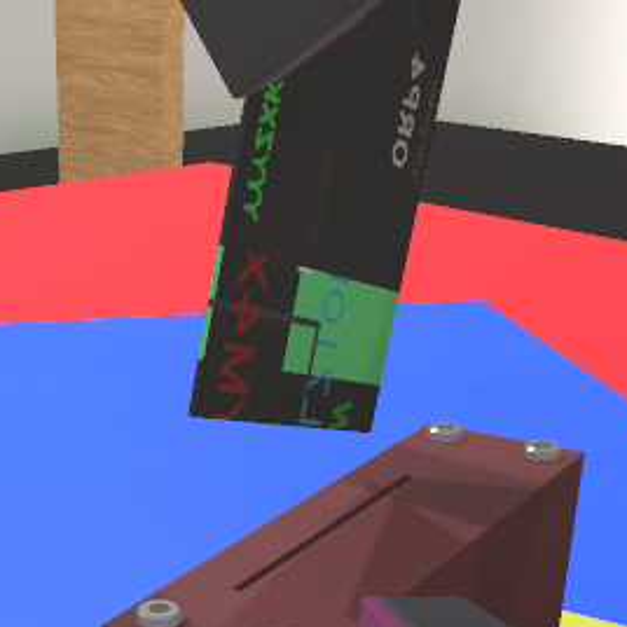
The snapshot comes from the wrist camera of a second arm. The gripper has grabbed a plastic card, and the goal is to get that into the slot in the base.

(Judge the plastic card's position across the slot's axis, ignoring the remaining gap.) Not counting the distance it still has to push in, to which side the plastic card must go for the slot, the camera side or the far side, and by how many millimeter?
To the camera side, 4.1 mm.
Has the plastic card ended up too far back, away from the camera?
Yes
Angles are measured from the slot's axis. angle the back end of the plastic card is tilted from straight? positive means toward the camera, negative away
-16°
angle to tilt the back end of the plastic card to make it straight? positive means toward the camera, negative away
+16°
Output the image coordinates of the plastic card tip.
(287, 425)
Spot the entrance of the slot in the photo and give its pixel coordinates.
(330, 528)
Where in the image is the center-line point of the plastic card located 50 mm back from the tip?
(355, 76)
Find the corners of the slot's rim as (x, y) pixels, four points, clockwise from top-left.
(234, 587), (403, 476), (411, 478), (243, 589)
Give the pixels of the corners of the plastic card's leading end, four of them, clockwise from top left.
(193, 416), (362, 432), (366, 432), (198, 417)
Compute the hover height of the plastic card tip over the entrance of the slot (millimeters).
14.7 mm
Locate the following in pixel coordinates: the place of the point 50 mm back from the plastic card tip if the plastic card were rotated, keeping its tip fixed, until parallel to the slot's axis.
(304, 69)
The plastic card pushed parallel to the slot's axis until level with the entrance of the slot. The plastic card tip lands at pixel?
(283, 516)
